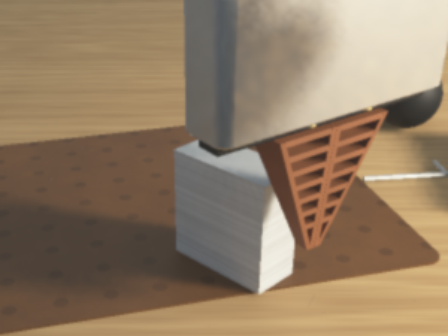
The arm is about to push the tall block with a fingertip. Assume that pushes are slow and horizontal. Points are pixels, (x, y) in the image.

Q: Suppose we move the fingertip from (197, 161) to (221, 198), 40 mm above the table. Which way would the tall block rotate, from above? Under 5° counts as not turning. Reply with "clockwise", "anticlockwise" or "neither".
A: anticlockwise
